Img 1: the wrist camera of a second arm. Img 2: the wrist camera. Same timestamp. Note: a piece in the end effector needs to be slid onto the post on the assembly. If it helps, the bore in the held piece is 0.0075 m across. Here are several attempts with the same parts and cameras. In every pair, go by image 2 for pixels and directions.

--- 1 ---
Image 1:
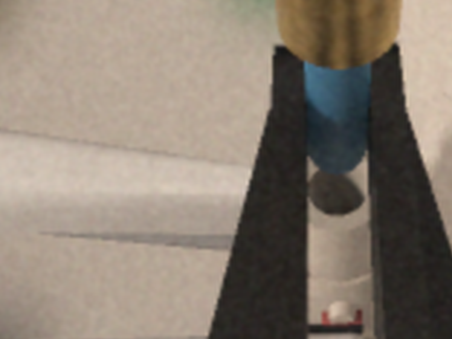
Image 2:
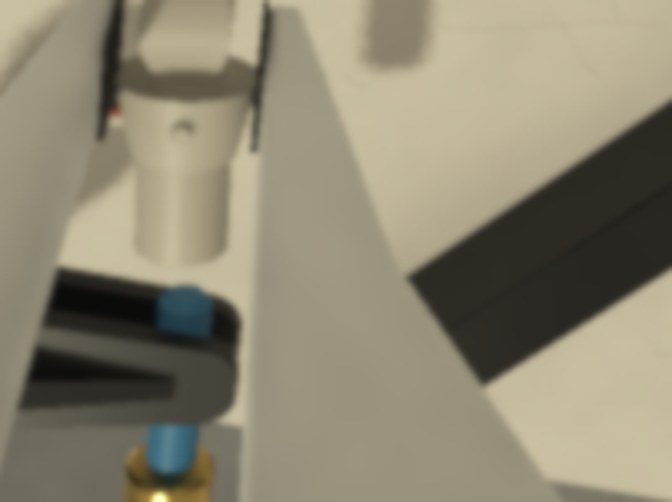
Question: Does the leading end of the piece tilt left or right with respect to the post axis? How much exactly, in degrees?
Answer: 3 degrees right
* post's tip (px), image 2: [186, 292]
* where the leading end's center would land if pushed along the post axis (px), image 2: [176, 291]

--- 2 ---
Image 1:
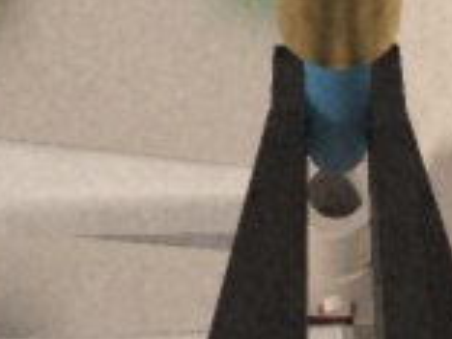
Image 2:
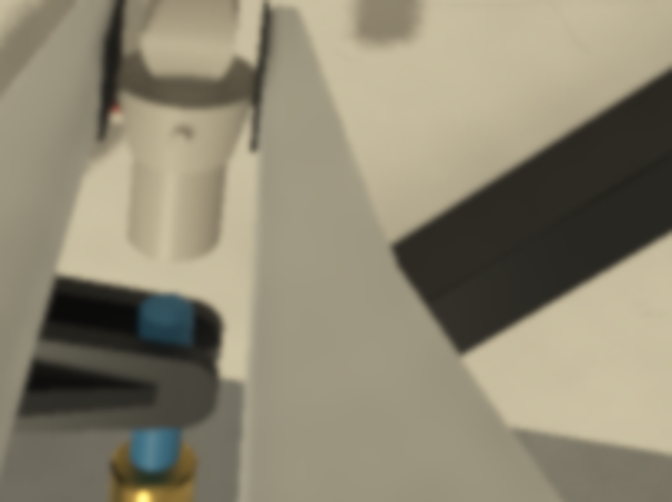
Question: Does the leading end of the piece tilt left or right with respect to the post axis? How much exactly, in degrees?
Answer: 0 degrees
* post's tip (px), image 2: [168, 301]
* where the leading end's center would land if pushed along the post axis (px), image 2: [168, 301]

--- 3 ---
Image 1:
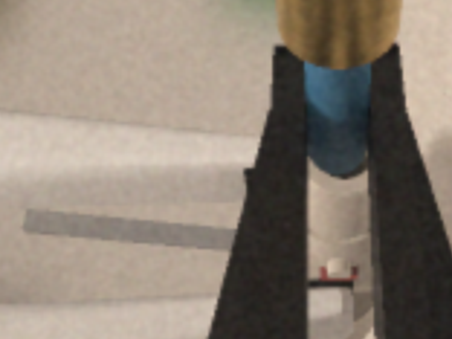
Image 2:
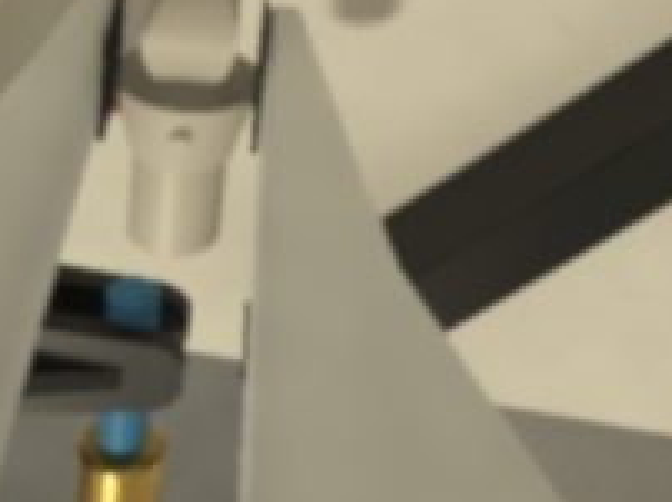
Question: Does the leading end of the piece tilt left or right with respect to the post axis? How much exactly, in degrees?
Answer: 0 degrees
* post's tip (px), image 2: [134, 285]
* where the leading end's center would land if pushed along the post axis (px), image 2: [168, 282]
